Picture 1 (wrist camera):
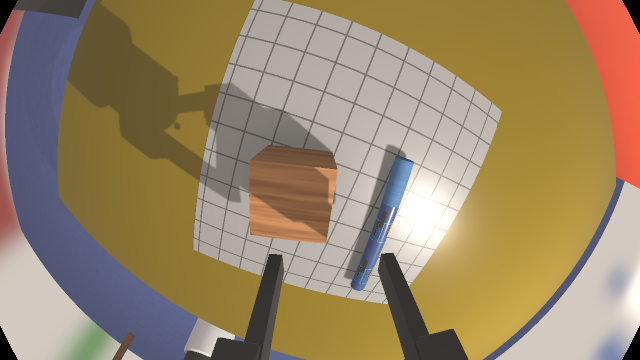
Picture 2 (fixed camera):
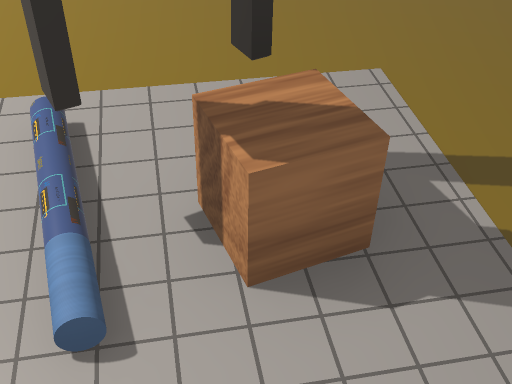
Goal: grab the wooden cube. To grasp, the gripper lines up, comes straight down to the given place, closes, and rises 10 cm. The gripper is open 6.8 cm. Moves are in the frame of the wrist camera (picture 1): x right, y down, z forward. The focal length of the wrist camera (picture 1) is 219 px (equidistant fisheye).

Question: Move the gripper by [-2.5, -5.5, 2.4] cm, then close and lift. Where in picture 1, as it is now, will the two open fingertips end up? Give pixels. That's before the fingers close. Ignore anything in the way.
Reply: [255, 183] and [342, 184]

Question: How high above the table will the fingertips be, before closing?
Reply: 1.4 cm

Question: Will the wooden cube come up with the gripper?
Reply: Yes.
